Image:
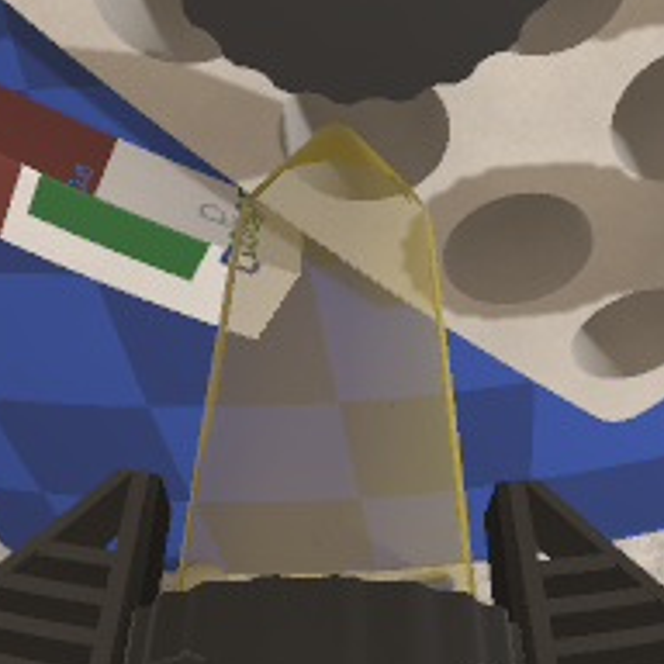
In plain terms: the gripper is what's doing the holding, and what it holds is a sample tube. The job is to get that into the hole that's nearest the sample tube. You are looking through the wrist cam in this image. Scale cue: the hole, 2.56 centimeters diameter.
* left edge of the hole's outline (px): (278, 134)
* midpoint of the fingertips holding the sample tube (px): (327, 501)

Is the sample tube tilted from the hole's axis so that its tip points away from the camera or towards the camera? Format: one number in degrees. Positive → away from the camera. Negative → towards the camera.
0
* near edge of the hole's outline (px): (364, 60)
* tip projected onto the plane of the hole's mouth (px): (336, 140)
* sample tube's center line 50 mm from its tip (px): (329, 410)

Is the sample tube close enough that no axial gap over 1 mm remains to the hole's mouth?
yes
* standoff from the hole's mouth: 0.1 mm
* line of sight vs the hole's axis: 34°
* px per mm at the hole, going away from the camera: 5.5

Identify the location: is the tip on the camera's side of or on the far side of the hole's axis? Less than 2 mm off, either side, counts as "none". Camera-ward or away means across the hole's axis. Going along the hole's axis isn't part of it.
none
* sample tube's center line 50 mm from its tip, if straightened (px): (329, 410)
